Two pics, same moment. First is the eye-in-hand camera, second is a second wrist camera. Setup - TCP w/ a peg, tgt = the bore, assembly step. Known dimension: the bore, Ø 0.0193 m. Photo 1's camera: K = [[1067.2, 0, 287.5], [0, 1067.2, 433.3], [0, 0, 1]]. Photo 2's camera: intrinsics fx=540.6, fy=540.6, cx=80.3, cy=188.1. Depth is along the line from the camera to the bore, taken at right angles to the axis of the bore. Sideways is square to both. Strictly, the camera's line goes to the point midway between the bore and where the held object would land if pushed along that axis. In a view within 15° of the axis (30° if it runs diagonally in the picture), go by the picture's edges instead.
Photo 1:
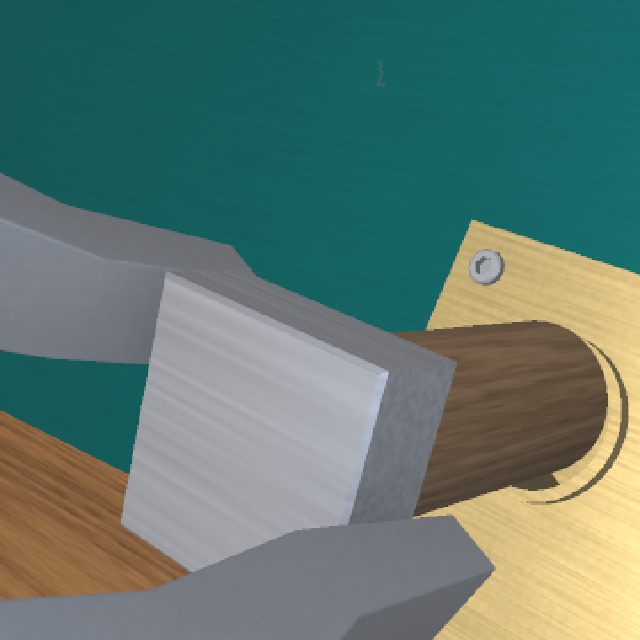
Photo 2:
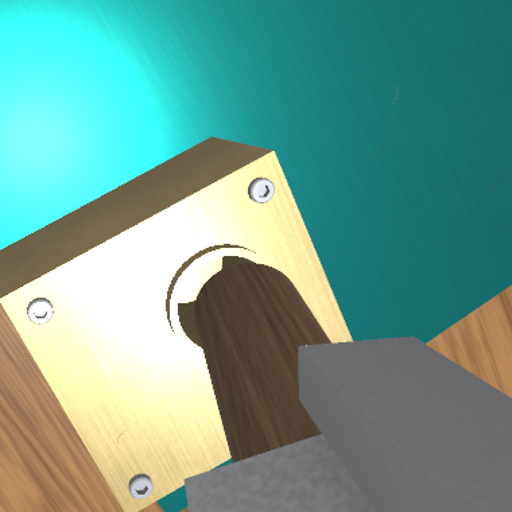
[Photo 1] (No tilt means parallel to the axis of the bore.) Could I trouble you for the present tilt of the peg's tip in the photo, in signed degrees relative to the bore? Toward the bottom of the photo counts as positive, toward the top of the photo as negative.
-15°
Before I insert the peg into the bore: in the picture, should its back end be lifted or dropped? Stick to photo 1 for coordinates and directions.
Lifted
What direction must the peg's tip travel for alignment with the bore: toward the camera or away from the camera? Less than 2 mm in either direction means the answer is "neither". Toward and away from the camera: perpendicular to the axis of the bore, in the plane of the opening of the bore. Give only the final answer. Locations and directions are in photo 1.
neither
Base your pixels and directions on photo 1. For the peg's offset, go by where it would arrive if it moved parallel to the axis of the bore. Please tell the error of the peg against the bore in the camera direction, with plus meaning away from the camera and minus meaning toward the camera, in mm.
-0.9 mm
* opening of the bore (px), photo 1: (535, 415)
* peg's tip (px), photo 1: (535, 397)
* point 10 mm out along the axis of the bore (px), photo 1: (500, 403)
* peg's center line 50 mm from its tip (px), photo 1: (265, 451)
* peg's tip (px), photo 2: (246, 309)
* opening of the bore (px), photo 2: (226, 304)
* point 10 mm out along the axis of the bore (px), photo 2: (250, 327)
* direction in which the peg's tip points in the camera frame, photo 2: [0.05, -0.32, 0.95]
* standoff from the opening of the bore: 0.0036 m
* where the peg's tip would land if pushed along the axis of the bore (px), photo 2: (237, 302)
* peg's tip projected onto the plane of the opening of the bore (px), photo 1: (547, 401)
